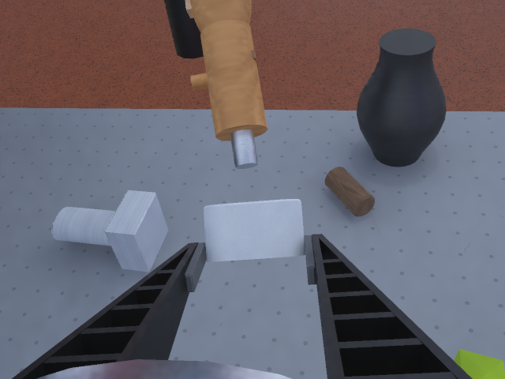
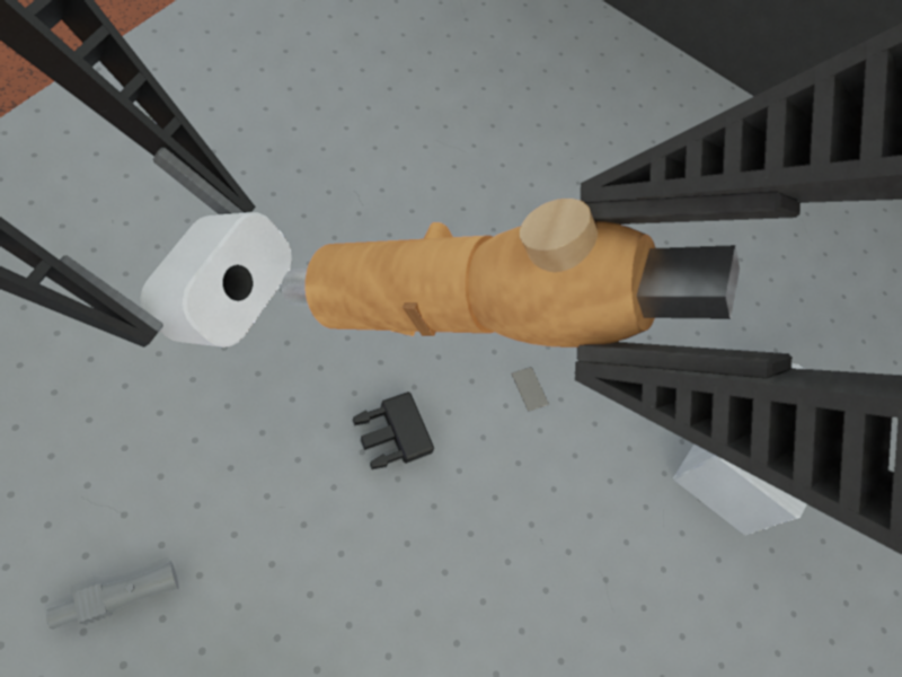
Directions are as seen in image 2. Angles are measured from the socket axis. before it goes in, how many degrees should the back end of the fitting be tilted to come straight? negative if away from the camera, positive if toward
+6.3°

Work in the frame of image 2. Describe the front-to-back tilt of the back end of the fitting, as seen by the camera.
Leaning away from the camera

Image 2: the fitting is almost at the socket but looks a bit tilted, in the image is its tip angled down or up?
its tip is angled down.

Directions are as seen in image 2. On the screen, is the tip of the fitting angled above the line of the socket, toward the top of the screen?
No

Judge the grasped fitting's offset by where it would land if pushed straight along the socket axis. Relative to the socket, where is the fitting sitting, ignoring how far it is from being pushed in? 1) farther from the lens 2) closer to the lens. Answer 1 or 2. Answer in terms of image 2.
1
